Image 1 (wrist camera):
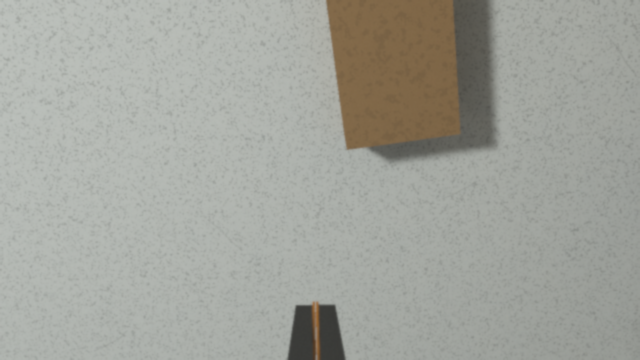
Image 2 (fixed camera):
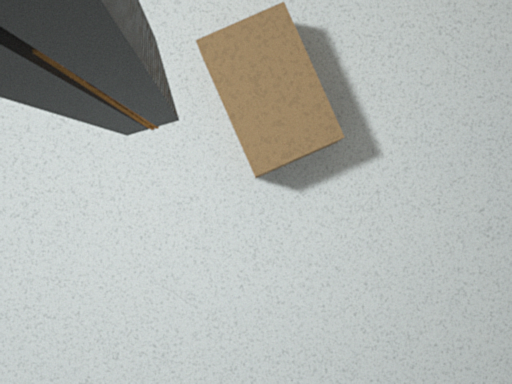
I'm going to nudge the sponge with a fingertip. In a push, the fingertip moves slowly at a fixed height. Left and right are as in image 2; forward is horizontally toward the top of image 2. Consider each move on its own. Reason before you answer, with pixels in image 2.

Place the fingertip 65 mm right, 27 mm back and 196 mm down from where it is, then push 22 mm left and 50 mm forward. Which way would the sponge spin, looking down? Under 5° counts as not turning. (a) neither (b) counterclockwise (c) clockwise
Center of mass: (269, 94)
Path: (318, 207) to (286, 135)
The line of the push goes through the center of mass.
That leaves almost no lever to turn it.
Answer: a

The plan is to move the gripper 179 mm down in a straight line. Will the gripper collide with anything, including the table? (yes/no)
Path of the gripper's tip: (143, 89) to (222, 165)
Height above the table: 203 mm to 24 mm
Nothing is in the way.
Answer: no
